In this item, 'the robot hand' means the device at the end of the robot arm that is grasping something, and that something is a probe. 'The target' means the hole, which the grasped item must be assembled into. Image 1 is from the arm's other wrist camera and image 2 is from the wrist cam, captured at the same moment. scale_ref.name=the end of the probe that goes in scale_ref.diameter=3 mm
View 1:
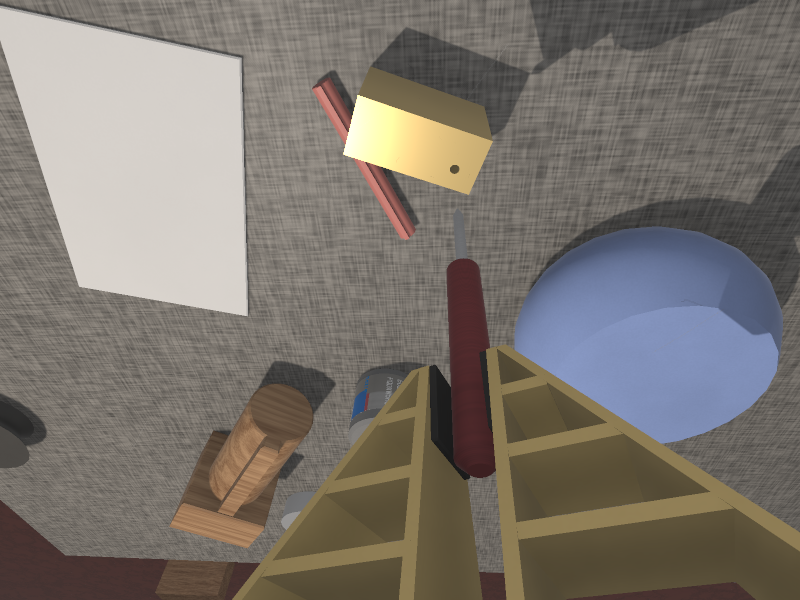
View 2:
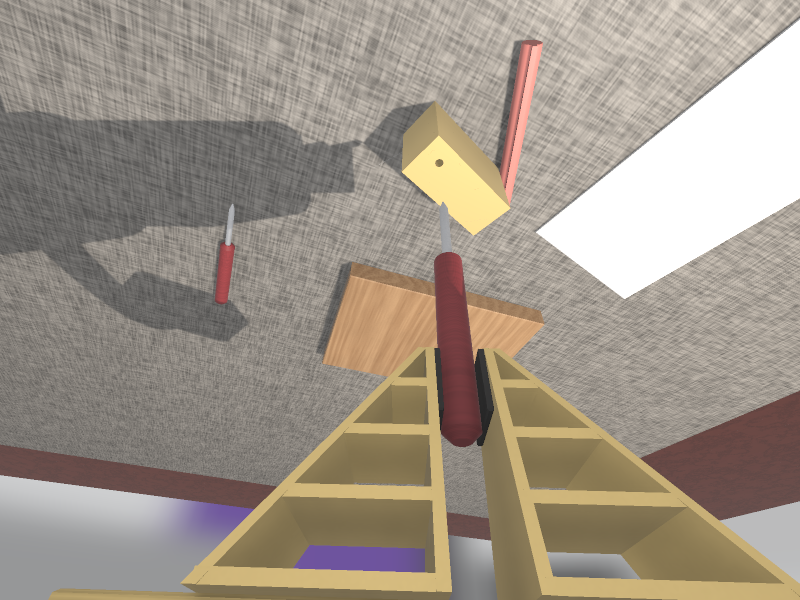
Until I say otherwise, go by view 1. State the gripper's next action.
It's lined up and straight, so guide it straight in.
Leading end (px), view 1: [457, 208]
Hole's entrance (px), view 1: [454, 169]
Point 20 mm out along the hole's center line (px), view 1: [456, 196]
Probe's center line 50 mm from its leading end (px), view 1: [467, 321]
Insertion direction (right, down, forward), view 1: [0.06, -0.63, 0.77]
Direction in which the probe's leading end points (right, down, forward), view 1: [0.05, -0.63, 0.78]
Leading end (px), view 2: [442, 202]
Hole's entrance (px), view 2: [439, 163]
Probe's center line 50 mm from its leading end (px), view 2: [451, 309]
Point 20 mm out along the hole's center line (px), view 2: [441, 189]
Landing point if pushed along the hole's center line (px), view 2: [439, 163]
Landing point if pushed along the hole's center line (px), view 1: [454, 169]
